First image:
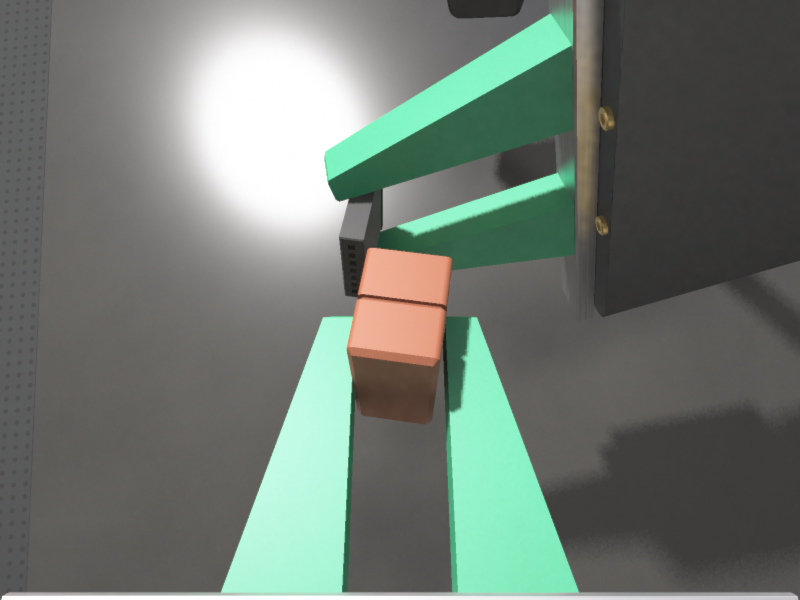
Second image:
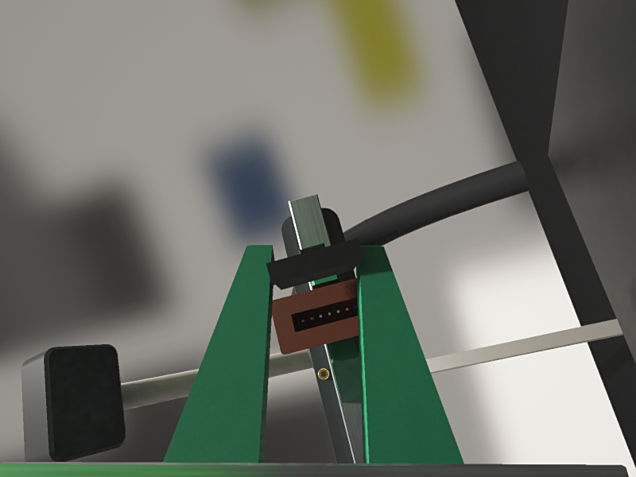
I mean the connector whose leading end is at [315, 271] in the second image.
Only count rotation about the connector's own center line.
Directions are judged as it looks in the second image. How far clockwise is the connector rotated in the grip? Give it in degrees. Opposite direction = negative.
-16
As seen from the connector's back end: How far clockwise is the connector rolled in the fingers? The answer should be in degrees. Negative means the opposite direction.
-16
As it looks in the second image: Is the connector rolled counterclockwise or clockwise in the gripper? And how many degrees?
Counterclockwise, 16 deg
